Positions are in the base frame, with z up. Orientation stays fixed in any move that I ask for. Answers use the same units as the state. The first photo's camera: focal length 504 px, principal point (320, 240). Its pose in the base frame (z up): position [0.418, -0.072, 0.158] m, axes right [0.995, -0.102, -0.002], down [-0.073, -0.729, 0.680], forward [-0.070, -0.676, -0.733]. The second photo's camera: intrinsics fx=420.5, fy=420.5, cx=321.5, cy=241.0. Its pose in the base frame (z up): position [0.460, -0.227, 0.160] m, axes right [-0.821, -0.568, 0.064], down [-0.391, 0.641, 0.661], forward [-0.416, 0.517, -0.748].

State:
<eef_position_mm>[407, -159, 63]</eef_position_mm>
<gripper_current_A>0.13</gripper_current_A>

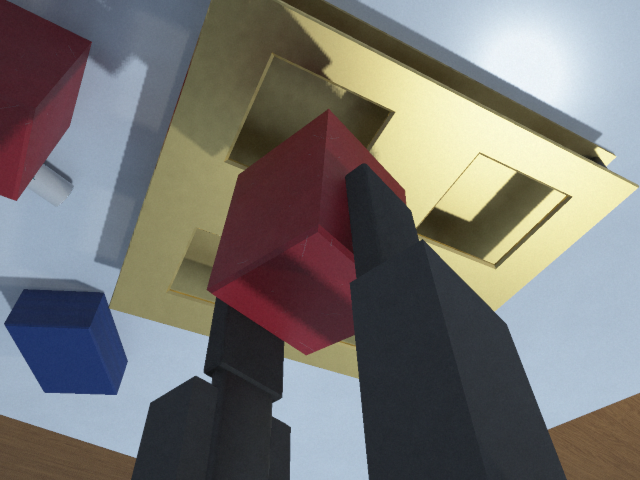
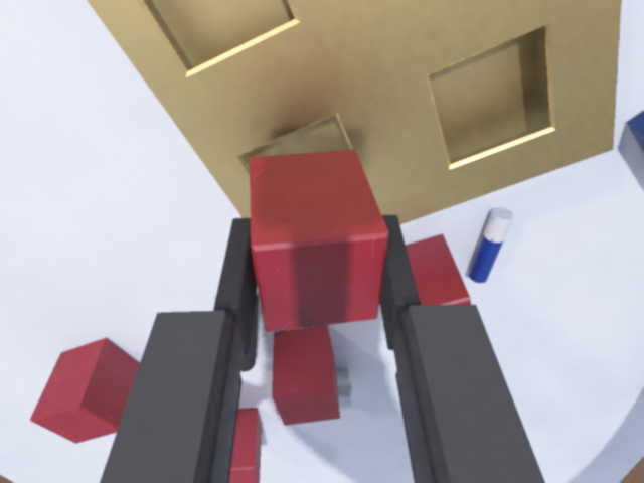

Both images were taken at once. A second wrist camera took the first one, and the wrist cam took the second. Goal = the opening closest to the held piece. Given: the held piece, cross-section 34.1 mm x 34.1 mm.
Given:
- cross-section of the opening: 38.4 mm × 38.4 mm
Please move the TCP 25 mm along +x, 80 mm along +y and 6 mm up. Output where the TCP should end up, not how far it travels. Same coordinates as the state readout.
[432, -79, 69]
